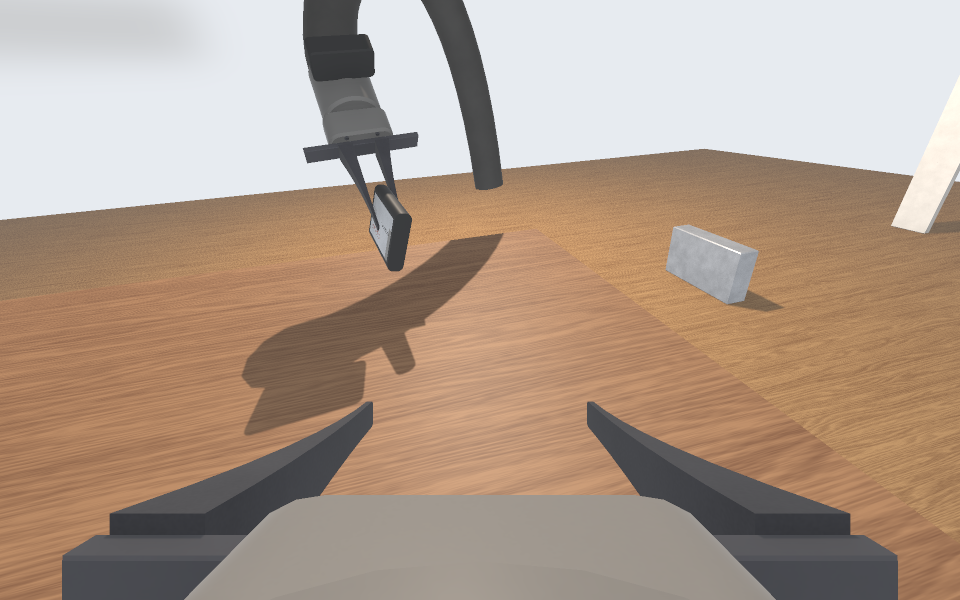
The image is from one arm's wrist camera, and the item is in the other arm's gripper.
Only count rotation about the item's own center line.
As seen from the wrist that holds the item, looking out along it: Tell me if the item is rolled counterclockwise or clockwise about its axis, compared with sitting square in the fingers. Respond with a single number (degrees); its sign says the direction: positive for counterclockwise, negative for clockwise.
18.8
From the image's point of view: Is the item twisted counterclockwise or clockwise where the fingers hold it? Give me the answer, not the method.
Clockwise
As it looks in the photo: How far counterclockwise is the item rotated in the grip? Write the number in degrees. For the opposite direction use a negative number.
-18.8
